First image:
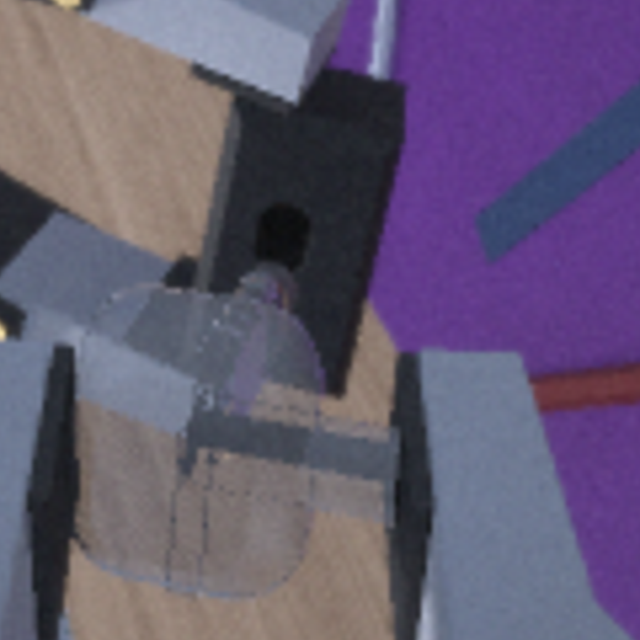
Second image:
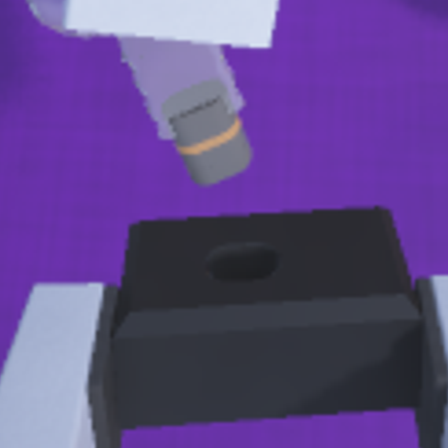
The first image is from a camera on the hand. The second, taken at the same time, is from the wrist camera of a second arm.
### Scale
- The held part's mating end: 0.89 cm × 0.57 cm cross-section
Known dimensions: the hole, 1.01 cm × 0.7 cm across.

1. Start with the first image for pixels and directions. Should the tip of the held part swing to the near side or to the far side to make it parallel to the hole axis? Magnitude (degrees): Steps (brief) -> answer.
If it were straight, the held part would be seen about 38° from end-on
It's seen about 22° from end-on
Its back end leans 38 - 22 = 16° to the near side, so its tip points to the far side
Final answer: 16° to the near side
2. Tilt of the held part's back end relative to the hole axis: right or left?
left
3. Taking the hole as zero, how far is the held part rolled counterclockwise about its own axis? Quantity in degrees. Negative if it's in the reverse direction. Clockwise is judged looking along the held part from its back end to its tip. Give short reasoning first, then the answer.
Across its tip, its midline runs from (249, 297) to (294, 304)
Matched to the hole, that would run from (249, 293) to (293, 308)
So it's rolled about 9° counterclockwise
Final answer: 9
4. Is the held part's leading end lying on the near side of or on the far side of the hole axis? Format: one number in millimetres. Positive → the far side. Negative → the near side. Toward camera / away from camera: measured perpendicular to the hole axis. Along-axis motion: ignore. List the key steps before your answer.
The first image: tip at (271, 300), hole at (282, 239)
The second image: tip at (221, 165), hole at (243, 261)
Let g be the gap along the axis, d the offset away from the first image's camera, and s the offset to the right in the first image
s ≈ -0.1 mm
In the first image it looks 6.8 mm out along the axis: 0.58 g + 0.82 d = 6.8
In the second image it looks 11.9 mm out along the axis: 0.79 g + 0.02 d + 0.62 s = 11.9
Solving: g = 15.2 mm, d = -2.5 mm
Final answer: -2.5
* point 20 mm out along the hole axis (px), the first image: (263, 347)
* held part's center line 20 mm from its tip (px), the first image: (232, 367)
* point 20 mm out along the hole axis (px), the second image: (239, 131)
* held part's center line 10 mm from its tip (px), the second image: (197, 108)
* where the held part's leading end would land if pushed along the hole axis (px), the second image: (225, 263)
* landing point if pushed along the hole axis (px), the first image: (285, 223)
